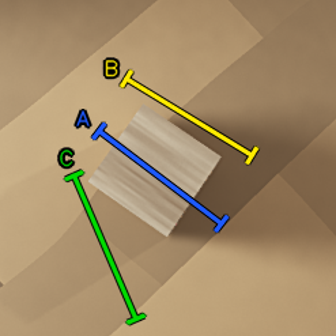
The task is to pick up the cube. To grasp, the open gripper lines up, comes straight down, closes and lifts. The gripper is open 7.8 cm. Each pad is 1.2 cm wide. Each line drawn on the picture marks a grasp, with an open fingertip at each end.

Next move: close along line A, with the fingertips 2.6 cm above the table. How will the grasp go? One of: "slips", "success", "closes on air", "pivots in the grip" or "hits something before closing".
success
